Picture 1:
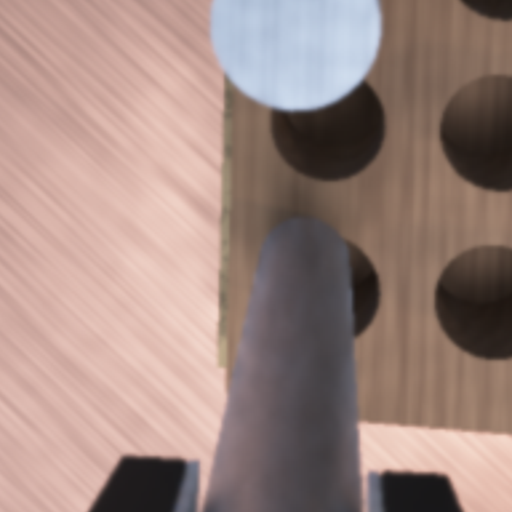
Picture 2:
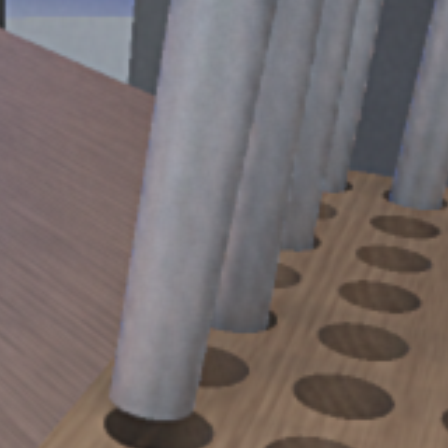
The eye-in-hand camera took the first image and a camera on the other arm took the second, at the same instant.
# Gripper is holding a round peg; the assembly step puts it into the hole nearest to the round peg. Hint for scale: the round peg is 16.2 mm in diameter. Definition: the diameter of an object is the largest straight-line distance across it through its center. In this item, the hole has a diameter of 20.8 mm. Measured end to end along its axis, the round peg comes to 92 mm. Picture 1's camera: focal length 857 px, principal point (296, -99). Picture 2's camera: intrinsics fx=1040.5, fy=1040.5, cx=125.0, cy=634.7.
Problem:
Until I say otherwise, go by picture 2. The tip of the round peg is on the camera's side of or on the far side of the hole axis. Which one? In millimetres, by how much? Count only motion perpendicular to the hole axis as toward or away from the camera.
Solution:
6.3 mm to the far side
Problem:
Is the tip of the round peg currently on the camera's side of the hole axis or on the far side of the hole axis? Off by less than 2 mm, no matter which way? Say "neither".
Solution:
far side
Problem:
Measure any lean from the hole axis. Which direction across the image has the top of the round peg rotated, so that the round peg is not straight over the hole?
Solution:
Right
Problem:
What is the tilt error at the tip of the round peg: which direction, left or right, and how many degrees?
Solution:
Left, 4°
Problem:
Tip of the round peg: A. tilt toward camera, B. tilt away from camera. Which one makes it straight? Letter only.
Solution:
B
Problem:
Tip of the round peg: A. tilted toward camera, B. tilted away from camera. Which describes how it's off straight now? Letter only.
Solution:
A
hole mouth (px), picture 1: (322, 290)
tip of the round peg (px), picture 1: (304, 262)
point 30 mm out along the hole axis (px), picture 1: (310, 389)
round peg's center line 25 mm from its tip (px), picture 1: (299, 326)
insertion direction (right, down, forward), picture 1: [0.09, -0.03, 1.00]
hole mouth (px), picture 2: (158, 427)
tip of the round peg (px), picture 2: (151, 401)
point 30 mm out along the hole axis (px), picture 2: (177, 267)
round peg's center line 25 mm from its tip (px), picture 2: (175, 269)
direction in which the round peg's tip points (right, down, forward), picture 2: [-0.15, 0.80, 0.58]
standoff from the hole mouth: 2.0 mm
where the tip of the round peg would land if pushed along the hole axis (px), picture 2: (150, 410)
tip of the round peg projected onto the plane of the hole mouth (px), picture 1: (305, 257)
